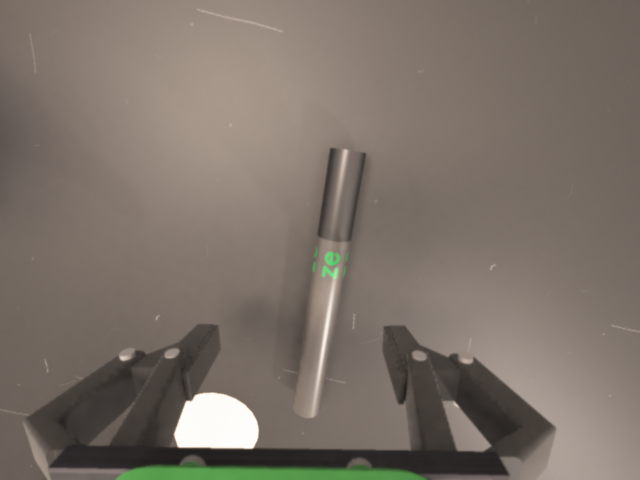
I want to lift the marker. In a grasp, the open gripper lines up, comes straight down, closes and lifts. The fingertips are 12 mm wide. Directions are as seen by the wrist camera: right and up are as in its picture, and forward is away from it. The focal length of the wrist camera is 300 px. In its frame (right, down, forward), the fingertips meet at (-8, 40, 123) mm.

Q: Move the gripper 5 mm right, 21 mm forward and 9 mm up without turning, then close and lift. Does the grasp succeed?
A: No.

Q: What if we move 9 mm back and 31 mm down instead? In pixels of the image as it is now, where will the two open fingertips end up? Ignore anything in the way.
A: (212, 425) and (387, 427)
